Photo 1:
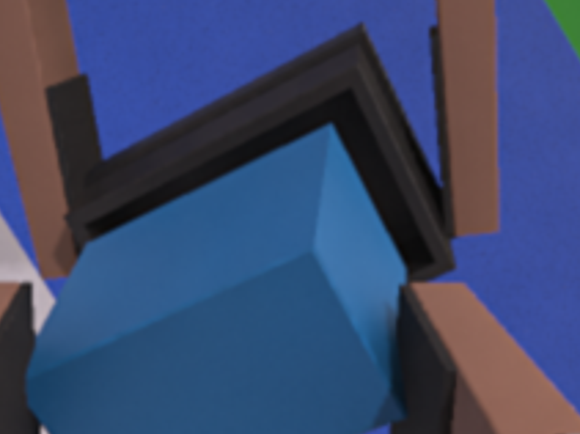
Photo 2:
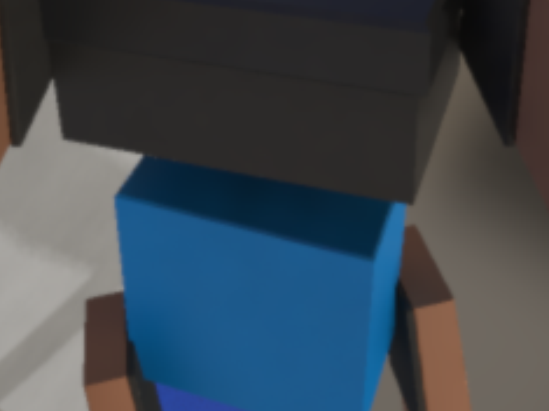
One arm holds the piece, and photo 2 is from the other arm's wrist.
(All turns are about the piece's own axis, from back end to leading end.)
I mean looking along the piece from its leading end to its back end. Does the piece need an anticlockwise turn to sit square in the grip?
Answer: yes

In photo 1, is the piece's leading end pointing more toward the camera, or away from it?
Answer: away

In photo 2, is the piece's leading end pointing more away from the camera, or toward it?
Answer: toward

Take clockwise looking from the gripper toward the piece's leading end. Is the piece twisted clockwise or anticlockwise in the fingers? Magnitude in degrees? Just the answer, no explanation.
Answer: 29.6° anticlockwise

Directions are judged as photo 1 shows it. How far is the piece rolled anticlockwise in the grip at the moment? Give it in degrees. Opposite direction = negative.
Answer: 29.6
